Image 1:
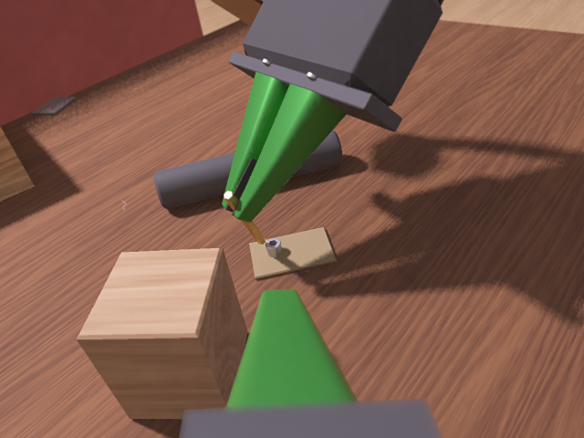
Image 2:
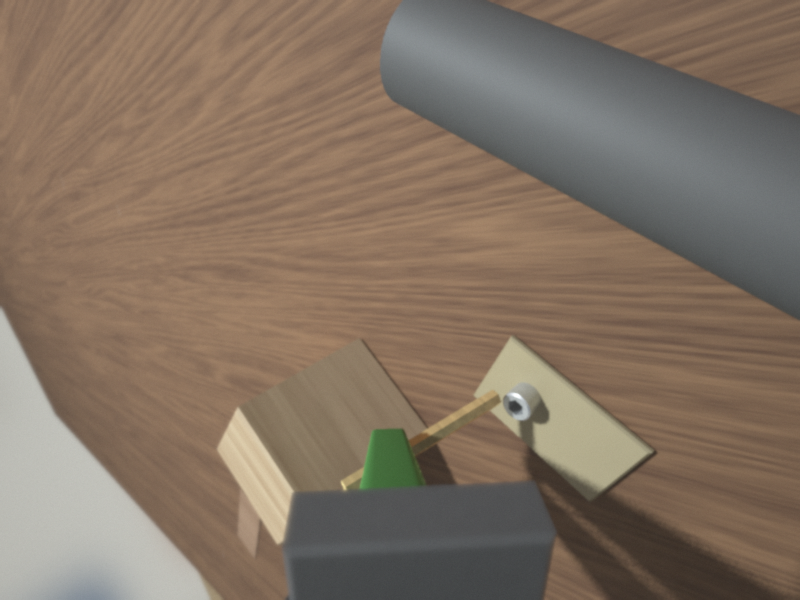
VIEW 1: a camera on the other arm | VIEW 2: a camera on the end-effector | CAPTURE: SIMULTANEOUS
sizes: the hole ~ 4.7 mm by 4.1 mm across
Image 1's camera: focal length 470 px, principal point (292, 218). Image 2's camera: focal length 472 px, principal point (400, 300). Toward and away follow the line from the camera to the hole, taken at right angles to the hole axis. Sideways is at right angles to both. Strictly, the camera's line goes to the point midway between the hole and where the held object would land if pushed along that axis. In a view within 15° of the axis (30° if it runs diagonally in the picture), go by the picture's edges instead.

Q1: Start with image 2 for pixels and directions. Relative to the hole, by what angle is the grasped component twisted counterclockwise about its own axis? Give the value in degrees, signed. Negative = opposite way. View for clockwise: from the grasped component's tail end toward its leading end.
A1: +24.0
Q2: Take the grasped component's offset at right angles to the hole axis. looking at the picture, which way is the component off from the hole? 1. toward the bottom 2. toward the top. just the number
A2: 2
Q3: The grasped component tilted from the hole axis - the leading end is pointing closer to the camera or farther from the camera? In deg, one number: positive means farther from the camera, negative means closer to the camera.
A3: -19.6
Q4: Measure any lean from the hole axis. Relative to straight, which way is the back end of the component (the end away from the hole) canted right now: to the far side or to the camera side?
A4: Far side
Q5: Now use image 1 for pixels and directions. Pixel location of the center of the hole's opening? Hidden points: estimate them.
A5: (272, 243)
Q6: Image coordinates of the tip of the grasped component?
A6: (262, 241)
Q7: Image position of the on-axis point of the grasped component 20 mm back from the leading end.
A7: (248, 222)
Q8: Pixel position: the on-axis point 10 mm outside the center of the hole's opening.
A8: (269, 228)
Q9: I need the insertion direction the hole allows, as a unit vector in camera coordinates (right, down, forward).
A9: [0.13, 0.77, 0.62]
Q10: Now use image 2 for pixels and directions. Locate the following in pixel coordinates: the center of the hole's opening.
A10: (515, 407)
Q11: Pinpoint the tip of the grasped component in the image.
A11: (496, 396)
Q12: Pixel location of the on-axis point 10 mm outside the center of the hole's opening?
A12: (494, 428)
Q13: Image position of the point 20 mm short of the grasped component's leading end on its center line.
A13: (432, 435)
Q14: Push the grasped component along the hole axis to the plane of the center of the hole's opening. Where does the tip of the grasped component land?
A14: (501, 392)
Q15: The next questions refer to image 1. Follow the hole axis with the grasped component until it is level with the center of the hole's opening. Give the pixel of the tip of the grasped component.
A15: (262, 244)
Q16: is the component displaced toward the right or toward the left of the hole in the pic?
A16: toward the left
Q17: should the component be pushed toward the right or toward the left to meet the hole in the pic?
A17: toward the right
